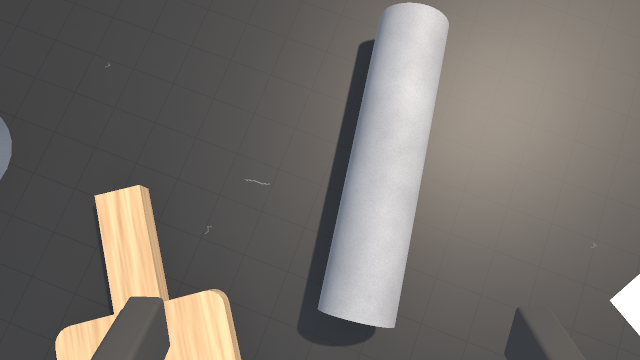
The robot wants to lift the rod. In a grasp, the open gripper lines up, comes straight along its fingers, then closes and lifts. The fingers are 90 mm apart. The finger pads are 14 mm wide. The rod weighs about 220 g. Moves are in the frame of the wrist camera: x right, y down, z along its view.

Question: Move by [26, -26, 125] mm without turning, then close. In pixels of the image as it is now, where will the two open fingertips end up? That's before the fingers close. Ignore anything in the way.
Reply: [293, 200] and [456, 205]

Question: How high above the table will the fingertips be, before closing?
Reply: 26 mm

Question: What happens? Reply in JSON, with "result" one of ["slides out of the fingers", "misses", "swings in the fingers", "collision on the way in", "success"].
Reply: {"result": "success"}
